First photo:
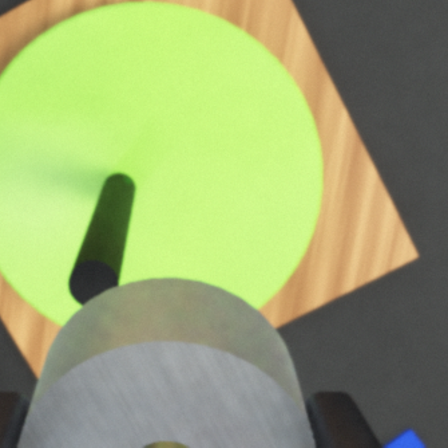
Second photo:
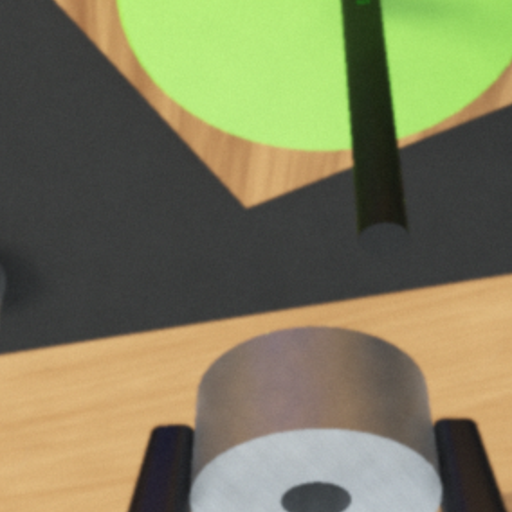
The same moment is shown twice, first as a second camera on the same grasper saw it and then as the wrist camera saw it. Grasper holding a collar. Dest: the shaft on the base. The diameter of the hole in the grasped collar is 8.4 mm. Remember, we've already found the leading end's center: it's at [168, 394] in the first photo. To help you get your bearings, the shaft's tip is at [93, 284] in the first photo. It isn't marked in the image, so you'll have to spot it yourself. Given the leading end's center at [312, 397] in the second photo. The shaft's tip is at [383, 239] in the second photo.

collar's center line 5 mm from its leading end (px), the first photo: [167, 420]
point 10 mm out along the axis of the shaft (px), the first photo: [86, 310]
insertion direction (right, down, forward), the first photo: [0.00, -0.18, 0.98]
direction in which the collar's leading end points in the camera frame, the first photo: [0.01, -0.25, 0.97]
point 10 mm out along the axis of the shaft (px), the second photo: [389, 293]
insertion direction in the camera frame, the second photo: [-0.02, -0.70, 0.71]
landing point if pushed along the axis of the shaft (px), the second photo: [307, 230]
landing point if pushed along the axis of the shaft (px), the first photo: [168, 300]

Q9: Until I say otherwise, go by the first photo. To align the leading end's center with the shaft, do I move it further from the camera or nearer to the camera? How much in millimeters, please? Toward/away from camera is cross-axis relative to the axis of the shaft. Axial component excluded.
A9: 1 mm nearer

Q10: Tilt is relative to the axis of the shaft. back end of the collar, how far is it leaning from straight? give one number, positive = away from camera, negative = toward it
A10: +4°

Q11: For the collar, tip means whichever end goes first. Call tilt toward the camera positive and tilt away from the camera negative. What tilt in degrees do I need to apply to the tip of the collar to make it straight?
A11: -4°

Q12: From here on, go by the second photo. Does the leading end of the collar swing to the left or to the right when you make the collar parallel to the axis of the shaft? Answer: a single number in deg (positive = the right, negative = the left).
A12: 1

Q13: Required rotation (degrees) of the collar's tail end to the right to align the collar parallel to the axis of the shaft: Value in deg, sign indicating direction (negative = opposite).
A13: -1
